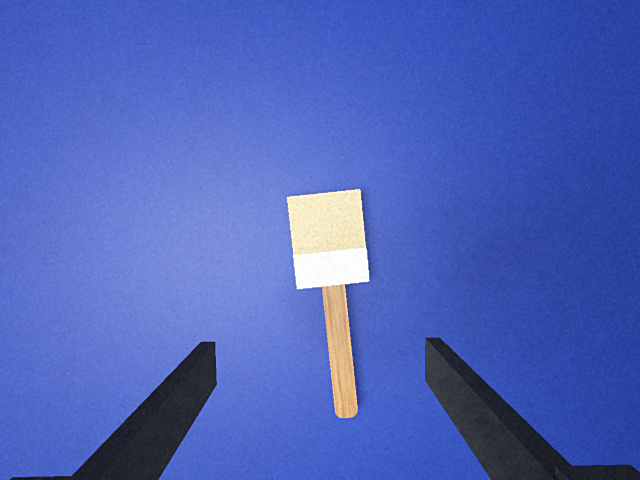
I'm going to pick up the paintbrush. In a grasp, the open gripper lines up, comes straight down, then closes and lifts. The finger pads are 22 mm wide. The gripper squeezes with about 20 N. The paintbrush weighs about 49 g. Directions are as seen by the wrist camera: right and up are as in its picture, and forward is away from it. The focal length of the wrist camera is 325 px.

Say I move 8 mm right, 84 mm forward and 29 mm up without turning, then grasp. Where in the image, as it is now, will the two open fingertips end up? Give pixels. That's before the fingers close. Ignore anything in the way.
[263, 282] and [399, 279]

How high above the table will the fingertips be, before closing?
18 mm

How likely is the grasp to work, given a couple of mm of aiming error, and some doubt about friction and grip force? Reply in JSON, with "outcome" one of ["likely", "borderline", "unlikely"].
{"outcome": "unlikely"}
